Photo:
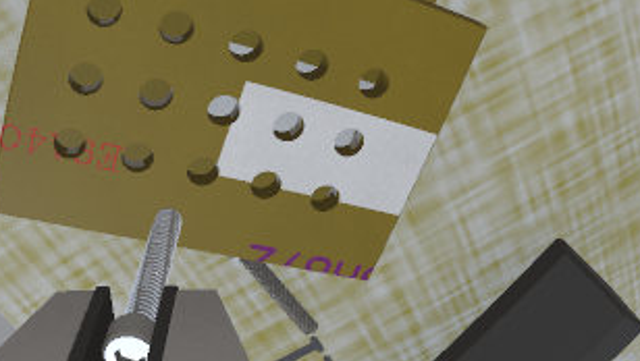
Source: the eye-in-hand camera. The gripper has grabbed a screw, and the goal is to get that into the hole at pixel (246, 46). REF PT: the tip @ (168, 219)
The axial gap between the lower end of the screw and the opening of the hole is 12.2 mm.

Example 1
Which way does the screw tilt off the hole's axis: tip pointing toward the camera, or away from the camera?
Away
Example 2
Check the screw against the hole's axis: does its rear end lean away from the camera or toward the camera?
Toward
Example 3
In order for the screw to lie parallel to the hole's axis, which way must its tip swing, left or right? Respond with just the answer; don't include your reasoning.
Left
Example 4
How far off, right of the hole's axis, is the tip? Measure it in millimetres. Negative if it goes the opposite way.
-18.1
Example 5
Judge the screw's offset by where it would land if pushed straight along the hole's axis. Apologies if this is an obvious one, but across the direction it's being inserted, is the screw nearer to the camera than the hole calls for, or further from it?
further
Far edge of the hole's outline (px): (250, 61)
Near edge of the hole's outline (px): (242, 30)
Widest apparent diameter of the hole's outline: 35 px
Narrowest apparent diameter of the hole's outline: 32 px
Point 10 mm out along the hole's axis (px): (258, 68)
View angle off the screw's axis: 26.6°
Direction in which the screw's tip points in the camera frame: [-0.02, -0.46, 0.89]
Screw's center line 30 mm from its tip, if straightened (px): (191, 359)
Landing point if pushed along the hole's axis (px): (163, 179)
